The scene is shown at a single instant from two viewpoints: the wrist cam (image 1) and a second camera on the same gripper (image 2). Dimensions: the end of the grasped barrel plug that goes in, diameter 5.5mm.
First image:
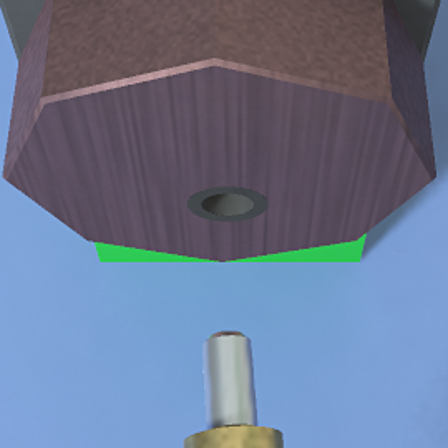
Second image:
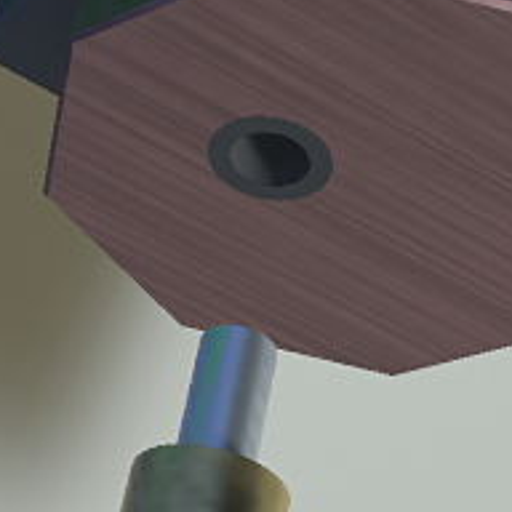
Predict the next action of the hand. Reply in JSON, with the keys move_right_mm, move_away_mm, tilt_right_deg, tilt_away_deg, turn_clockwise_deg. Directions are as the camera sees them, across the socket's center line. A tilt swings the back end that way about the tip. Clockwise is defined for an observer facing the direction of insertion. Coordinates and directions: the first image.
{"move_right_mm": 0.0, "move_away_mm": 0.1, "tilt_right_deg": -4, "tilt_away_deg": 0, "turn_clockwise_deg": 0}
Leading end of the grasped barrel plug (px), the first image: (226, 336)
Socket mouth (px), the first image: (227, 204)
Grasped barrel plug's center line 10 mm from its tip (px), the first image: (232, 429)
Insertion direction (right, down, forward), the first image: [0.00, -0.83, 0.56]
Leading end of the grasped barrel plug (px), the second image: (241, 336)
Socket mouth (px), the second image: (270, 159)
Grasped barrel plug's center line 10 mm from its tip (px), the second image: (213, 471)
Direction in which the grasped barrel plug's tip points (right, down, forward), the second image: [0.20, -0.67, 0.71]
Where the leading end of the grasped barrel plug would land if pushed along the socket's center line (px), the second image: (270, 159)
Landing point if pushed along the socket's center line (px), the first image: (227, 204)
